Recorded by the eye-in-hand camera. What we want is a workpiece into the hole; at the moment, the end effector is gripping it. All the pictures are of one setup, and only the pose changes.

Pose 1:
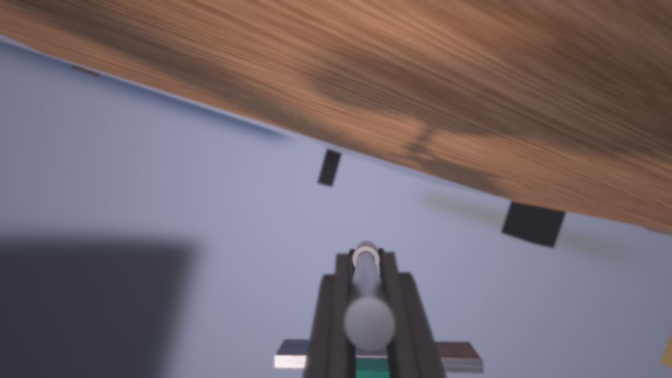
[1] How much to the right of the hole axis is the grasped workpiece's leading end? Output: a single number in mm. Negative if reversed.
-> 0
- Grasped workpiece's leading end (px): [365, 262]

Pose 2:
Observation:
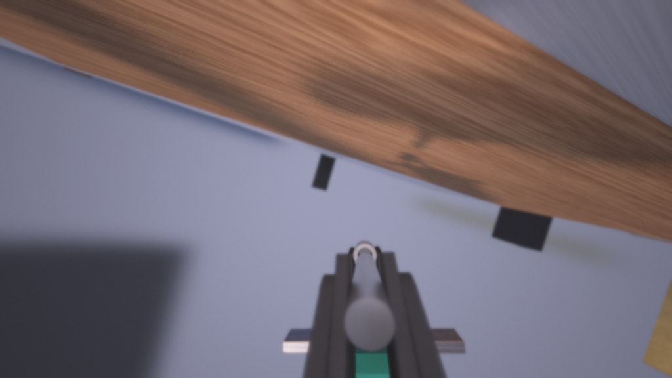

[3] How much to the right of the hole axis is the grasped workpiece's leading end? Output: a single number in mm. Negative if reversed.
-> 0
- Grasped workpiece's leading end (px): [365, 262]
